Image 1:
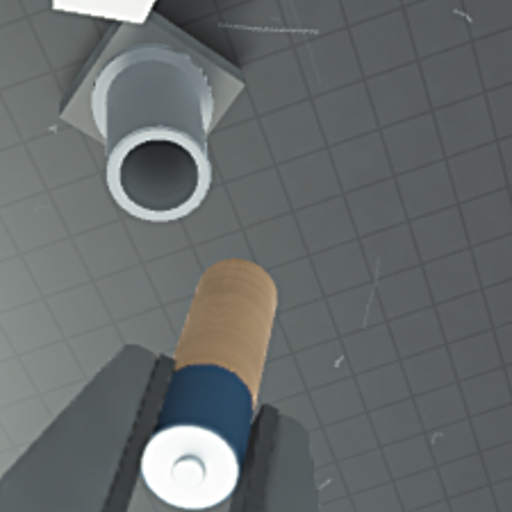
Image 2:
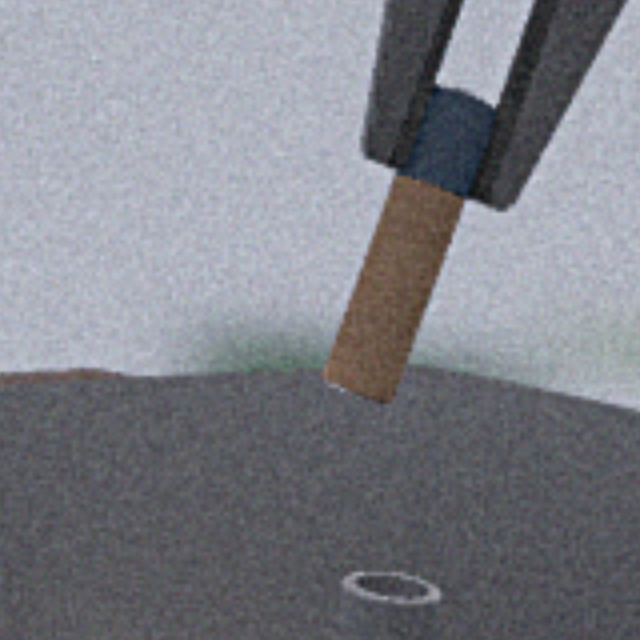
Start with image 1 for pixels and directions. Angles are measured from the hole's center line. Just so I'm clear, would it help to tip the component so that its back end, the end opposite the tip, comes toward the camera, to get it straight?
No

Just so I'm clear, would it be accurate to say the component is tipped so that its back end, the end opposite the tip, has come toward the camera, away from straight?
Yes

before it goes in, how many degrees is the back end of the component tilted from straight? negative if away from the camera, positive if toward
+8°

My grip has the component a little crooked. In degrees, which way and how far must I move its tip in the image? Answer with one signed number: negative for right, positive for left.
10°

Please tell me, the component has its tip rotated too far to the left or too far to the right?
Too far to the right.

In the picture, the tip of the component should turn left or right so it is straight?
left

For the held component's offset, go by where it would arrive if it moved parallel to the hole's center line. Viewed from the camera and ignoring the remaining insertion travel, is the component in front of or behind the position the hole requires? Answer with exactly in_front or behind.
behind

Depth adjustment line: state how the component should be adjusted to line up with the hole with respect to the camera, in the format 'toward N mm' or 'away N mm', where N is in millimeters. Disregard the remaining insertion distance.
toward 5 mm

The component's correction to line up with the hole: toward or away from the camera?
Toward

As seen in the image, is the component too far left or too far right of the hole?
Too far right

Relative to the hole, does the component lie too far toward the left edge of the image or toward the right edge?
It lies too far toward the right edge.
